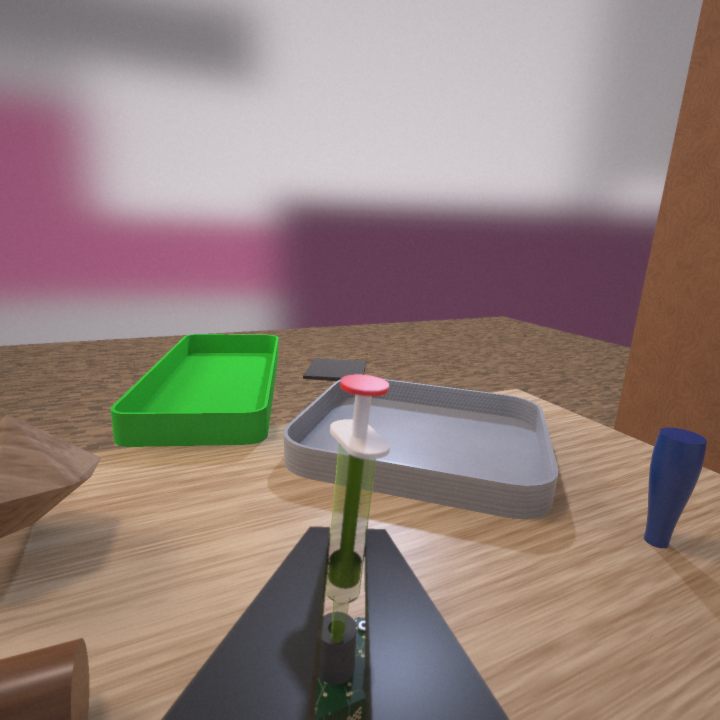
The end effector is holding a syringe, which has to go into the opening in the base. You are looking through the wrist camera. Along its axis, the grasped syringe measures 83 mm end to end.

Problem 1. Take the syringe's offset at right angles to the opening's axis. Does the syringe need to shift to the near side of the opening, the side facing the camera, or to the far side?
far

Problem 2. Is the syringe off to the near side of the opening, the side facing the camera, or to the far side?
near

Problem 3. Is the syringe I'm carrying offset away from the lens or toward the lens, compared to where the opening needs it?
It's offset toward the lens.

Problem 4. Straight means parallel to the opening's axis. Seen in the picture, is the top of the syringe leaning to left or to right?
right

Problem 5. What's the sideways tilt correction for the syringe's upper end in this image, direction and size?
Left, 3°
